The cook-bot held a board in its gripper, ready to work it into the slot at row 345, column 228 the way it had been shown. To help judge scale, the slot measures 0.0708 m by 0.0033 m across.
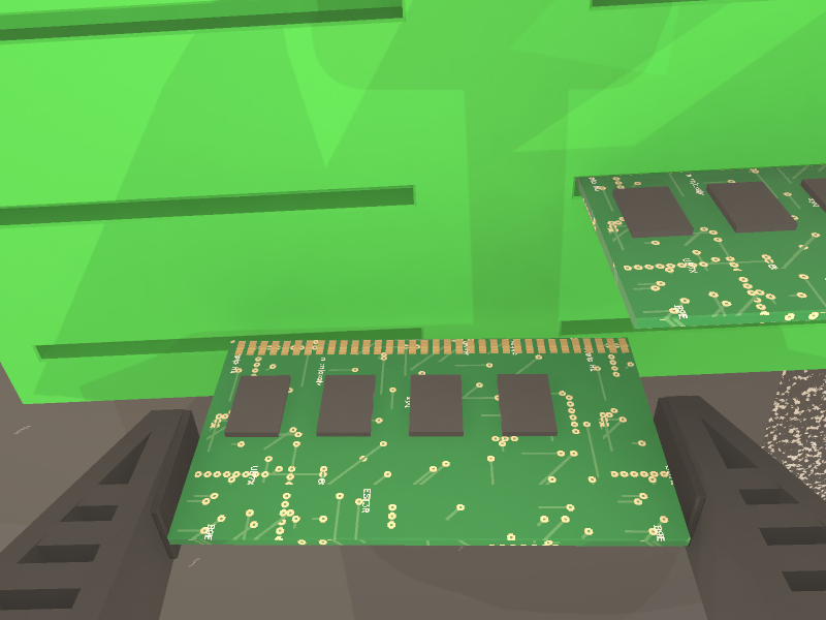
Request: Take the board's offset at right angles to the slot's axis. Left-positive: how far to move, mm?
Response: 35.0 mm
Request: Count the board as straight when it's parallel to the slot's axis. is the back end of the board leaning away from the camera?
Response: yes
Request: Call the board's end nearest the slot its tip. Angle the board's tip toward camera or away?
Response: away
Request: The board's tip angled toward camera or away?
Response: toward
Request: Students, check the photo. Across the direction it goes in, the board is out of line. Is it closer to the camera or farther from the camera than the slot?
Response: Closer
